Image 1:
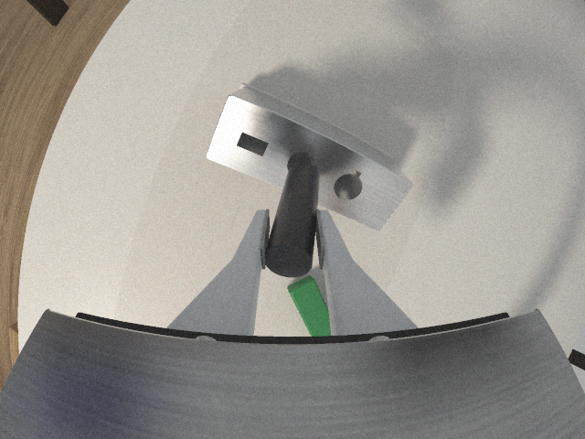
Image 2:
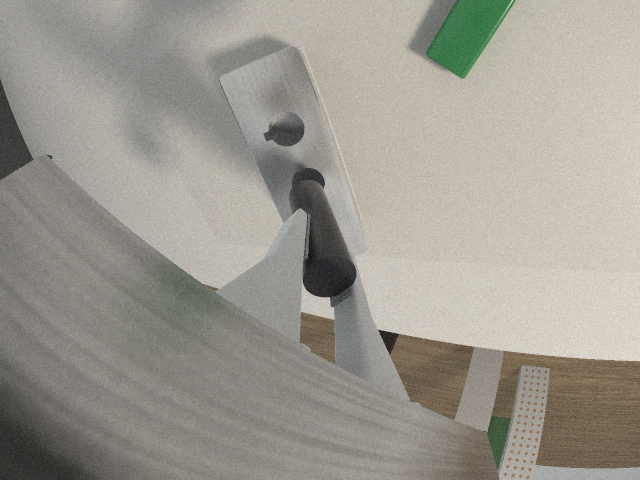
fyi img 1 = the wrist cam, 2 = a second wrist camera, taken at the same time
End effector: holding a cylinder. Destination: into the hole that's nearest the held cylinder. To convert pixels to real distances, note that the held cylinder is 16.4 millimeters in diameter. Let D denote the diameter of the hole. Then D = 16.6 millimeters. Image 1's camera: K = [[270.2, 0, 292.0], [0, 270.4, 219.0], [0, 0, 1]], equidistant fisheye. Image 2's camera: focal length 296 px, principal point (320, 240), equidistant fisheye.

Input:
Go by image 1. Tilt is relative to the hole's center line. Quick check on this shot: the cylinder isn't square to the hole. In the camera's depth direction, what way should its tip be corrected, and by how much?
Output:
Away from the camera, 5°
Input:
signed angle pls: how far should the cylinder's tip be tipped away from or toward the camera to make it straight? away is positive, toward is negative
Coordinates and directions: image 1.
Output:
+5°
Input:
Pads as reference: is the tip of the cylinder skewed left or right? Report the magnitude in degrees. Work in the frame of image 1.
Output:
7° right
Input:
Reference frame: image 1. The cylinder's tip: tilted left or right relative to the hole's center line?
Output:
right
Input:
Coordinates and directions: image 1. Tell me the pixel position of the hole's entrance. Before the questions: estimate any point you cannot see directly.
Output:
(302, 166)
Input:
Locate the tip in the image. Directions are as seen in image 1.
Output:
(303, 177)
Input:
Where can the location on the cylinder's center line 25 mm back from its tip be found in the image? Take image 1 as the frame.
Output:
(297, 207)
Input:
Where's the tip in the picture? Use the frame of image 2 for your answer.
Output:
(307, 196)
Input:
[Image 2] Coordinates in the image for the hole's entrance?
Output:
(308, 183)
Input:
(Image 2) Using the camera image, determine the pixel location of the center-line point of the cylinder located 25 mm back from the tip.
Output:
(315, 224)
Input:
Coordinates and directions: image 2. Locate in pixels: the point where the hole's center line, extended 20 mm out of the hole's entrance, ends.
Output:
(306, 200)
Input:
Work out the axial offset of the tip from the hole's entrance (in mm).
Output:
15.3
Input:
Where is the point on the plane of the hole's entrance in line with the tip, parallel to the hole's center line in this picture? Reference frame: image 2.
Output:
(308, 183)
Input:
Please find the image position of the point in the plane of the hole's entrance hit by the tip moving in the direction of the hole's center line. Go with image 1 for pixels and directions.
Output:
(302, 166)
